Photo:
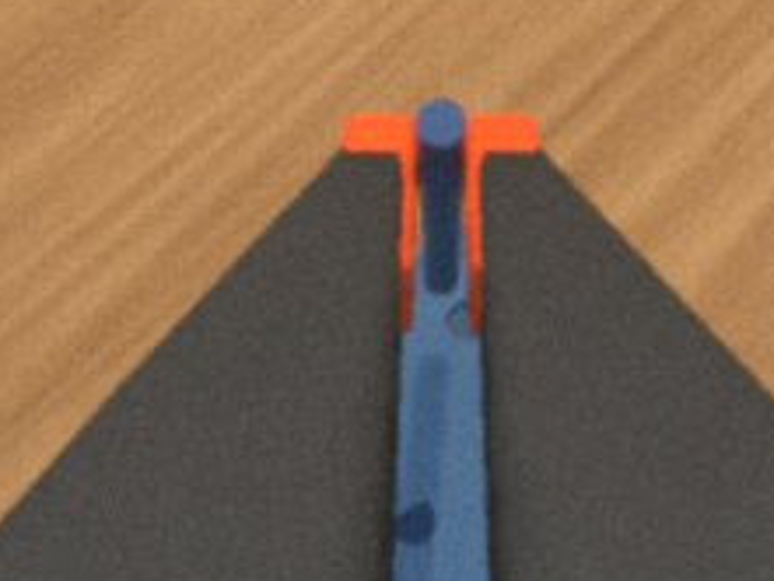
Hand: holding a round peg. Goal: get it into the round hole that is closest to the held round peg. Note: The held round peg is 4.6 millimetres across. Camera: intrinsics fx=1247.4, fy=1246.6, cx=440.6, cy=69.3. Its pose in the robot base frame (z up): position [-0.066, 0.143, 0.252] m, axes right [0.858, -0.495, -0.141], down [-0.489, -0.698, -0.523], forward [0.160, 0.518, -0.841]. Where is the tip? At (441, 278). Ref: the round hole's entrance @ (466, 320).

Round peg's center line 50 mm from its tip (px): (441, 144)
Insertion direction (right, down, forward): [0.14, 0.52, 0.84]
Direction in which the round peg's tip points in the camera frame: [0.00, 0.40, 0.92]
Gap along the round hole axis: 11 mm
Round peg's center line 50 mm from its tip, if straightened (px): (367, 79)
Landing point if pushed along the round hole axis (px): (451, 307)
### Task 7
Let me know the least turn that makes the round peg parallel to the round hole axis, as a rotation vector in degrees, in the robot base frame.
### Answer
[-11, -3, 0]
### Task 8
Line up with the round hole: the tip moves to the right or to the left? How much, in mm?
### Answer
Right, 1 mm
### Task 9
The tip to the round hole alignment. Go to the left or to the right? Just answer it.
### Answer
Right
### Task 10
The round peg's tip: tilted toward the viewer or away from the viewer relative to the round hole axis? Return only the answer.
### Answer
Away
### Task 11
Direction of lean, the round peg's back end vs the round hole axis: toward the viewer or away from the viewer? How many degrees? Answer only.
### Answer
Toward, 10 degrees
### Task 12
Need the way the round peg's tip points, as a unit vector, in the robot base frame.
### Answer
[-0.05, 0.19, -0.98]
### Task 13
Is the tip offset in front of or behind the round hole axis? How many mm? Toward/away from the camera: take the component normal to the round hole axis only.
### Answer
Behind, 2 mm
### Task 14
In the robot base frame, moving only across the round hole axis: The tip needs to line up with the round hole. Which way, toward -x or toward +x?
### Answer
+x
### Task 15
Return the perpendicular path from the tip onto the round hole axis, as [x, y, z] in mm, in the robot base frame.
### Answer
[0.8, -2.7, 0.0]
